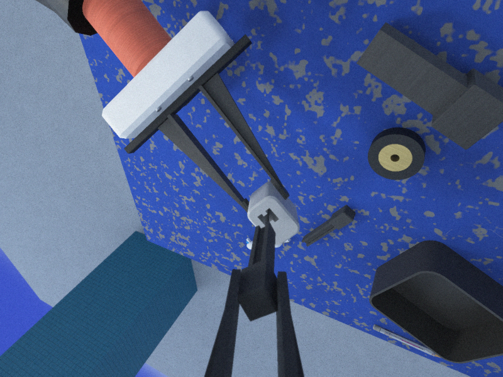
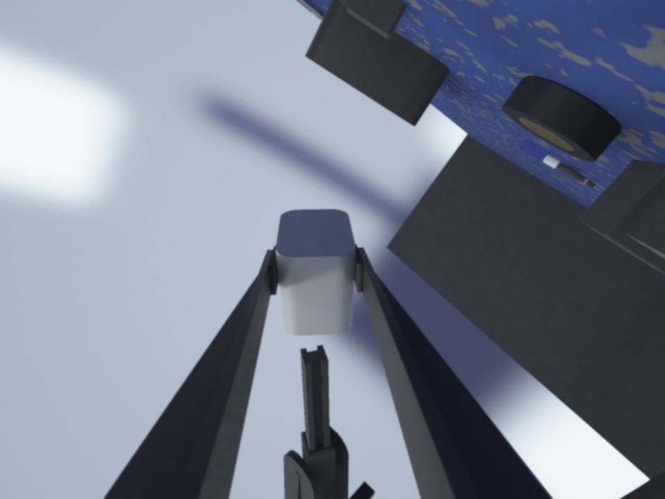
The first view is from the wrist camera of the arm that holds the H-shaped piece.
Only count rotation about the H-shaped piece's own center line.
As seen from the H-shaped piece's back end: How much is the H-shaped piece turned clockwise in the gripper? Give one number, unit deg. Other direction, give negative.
-29

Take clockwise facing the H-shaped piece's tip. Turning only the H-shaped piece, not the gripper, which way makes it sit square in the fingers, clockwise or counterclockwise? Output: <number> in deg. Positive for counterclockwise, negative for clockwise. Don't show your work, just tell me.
29

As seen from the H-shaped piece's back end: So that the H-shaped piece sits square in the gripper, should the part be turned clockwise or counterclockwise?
clockwise

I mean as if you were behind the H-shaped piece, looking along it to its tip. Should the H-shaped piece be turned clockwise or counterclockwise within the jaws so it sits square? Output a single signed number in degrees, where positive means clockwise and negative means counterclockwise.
29
